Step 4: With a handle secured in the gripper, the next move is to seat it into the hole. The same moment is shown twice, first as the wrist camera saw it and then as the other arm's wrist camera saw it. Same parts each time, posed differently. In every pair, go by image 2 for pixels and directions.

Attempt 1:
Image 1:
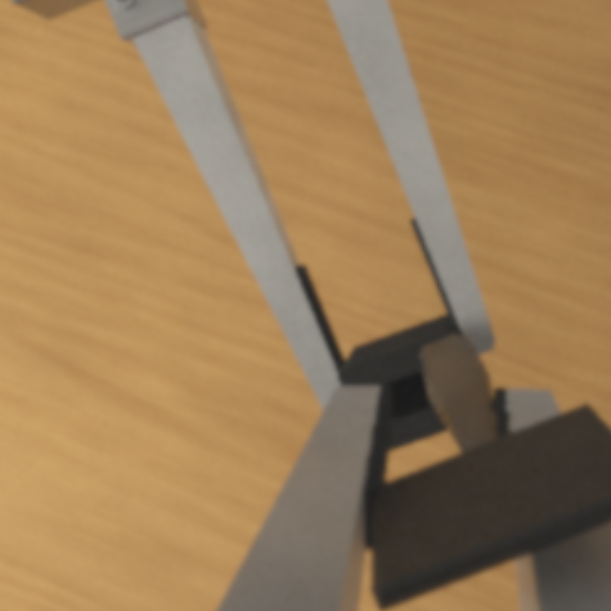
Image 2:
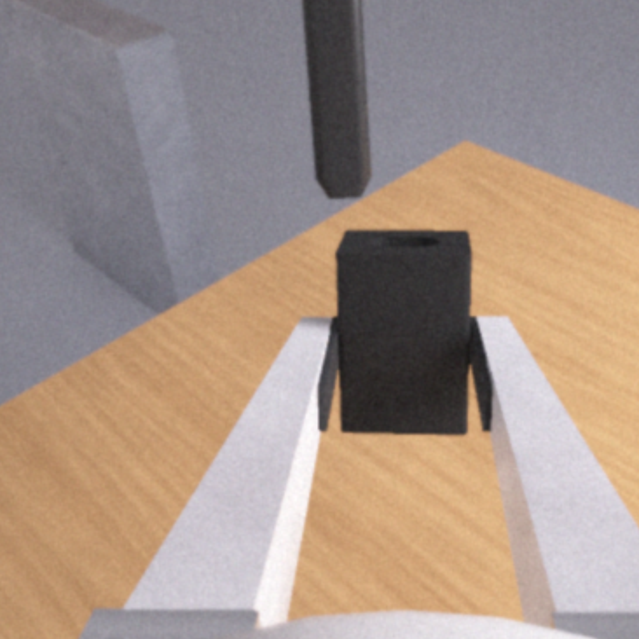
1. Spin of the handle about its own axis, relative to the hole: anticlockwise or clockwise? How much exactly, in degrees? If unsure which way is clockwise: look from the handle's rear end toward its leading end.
2° anticlockwise
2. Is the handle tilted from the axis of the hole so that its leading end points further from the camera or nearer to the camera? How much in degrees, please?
2° nearer
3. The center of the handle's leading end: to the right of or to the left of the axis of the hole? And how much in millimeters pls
12.4 mm left
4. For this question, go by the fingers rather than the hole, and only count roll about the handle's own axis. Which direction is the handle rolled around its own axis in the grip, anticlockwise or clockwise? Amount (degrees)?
22° anticlockwise
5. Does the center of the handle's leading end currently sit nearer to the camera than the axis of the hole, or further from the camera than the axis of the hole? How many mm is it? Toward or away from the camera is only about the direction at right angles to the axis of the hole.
8.0 mm nearer
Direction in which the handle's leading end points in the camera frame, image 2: [0.05, 0.96, 0.27]
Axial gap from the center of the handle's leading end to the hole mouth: 11.3 mm

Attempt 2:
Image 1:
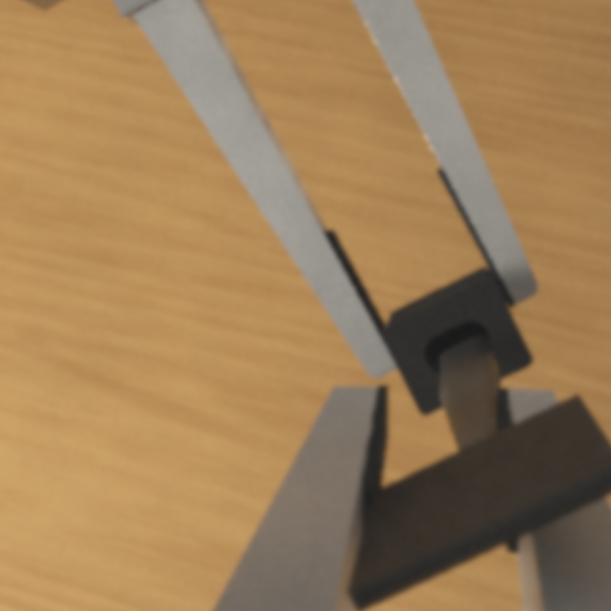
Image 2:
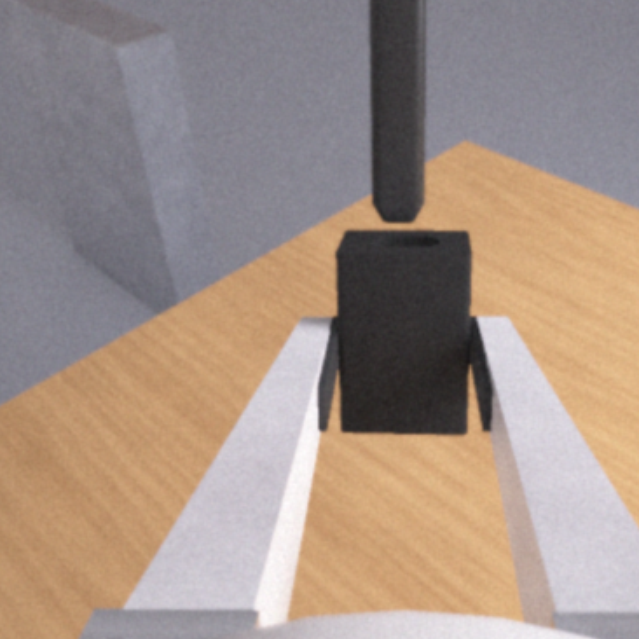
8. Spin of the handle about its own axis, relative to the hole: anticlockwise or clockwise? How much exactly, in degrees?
0°
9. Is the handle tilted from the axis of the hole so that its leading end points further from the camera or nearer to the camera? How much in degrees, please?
0°
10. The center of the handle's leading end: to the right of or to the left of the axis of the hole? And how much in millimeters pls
1.5 mm left
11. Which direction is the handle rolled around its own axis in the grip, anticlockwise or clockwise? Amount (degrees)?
27° anticlockwise
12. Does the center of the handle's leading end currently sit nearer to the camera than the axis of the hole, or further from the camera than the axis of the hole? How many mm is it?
1.0 mm further
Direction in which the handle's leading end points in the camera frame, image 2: [0.01, 0.95, 0.30]
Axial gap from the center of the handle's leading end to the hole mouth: 4.1 mm
